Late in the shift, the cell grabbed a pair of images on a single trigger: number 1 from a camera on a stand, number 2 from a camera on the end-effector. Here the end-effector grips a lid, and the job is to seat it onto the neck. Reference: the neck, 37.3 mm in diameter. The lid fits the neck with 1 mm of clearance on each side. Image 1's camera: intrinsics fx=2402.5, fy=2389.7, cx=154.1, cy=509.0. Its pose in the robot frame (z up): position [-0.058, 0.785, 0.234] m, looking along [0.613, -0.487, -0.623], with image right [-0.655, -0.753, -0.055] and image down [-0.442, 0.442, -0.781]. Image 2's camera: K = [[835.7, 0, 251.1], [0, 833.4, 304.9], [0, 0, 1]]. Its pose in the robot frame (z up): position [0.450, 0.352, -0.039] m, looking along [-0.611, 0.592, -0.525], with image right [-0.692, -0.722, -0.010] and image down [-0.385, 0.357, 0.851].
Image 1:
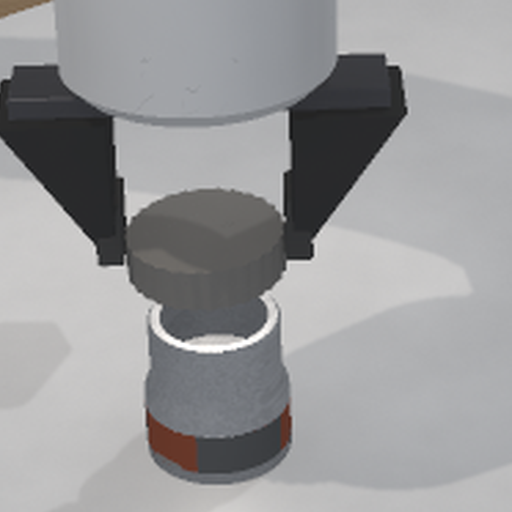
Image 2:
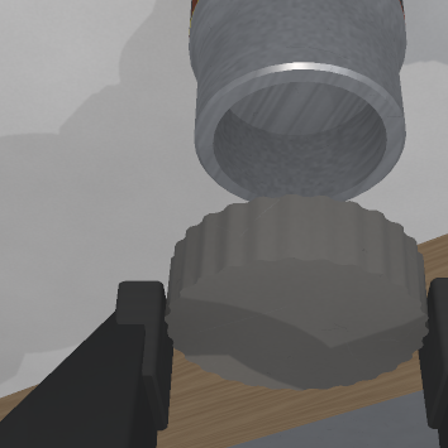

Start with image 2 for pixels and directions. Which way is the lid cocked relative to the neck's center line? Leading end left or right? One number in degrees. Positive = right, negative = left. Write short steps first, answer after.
Leading end at (296, 274)
10 mm back along its center line: (295, 324)
If it were straight, that would be at (297, 324)
The difference has a component of 1.8 px left
At about 6.07 px/mm, that's 1.8 / 6.07 = 0.3 mm
Its rear end leans asin(0.3 / 10) = 2° that way, so its leading end points right
Final answer: 2
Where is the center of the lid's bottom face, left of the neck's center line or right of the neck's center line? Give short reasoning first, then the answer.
Leading end at (296, 274), neck at (299, 146)
Gap along the axis ≈ 21.6 mm
Pushed straight on, it lands at (294, 177)
Its miss has a component of 6.1 px left
Scale that way ≈ 5.55 px/mm
Offset = 6.1 / 5.55 = 1.1 mm
Final answer: Left
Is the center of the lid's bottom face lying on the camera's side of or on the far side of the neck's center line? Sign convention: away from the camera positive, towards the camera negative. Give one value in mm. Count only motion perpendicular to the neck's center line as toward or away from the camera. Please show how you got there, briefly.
Image 2: leading end at (296, 274), neck at (299, 146)
Image 1: leading end at (207, 266), neck at (213, 315)
Let g be the gap along the axis, d the offset away from image 2's camera, and s the offset to the right in image 2
s ≈ -1.1 mm
In image 2 it looks 21.5 mm out along the axis: 0.74 g + 0.67 d = 21.5
In image 1 it looks 13.2 mm out along the axis: 0.83 g - 0.56 d = 13.2
Solving: g = 21.5 mm, d = 8.3 mm
Final answer: 8.3
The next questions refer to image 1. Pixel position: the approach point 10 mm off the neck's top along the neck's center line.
(212, 285)
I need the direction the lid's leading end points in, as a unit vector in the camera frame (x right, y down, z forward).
[0.08, 0.78, 0.62]
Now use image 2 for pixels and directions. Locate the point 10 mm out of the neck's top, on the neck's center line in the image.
(300, 190)
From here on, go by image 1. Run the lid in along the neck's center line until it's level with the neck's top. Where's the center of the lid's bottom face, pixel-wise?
(210, 332)
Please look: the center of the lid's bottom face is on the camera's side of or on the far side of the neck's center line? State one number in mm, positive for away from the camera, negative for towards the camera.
-8.3
